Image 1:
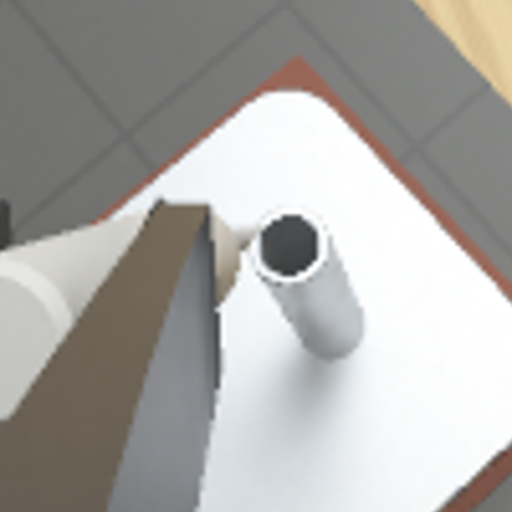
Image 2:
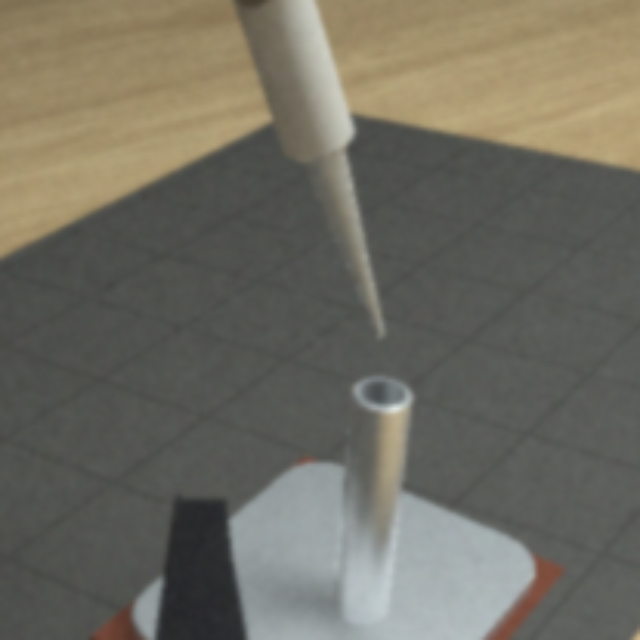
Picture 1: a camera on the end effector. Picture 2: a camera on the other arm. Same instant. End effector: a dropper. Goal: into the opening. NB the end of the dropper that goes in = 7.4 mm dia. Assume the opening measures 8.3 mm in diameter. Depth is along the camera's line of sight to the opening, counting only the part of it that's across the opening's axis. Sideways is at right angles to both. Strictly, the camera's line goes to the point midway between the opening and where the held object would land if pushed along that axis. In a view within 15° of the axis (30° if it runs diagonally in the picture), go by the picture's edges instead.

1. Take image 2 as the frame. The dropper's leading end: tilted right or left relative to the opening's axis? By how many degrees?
right, 20°

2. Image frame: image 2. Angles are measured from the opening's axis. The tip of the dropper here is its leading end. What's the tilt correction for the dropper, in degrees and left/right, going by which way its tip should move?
20° left

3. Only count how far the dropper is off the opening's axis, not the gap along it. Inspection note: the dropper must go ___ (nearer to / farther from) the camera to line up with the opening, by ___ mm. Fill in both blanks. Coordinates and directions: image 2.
Nearer to, 2.2 mm

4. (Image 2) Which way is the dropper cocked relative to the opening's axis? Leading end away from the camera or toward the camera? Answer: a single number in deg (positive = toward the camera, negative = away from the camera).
-6

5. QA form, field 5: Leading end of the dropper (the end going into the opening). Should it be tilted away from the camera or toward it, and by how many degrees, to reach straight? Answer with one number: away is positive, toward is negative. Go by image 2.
-6°

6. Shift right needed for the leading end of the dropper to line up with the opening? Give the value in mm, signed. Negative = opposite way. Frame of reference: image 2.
1.3

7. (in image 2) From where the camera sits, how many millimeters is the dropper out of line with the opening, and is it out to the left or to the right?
1.3 mm, to the left
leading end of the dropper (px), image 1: (257, 227)
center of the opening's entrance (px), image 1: (289, 245)
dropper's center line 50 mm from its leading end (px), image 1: (155, 272)
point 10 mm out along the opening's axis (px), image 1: (278, 224)
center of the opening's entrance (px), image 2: (382, 392)
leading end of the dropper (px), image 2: (380, 335)
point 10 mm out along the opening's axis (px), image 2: (387, 344)
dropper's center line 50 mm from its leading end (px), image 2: (300, 84)
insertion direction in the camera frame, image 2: [-0.05, 0.87, 0.50]
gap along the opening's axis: 10.5 mm
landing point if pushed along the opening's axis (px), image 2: (375, 385)
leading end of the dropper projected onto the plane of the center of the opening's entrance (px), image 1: (270, 248)
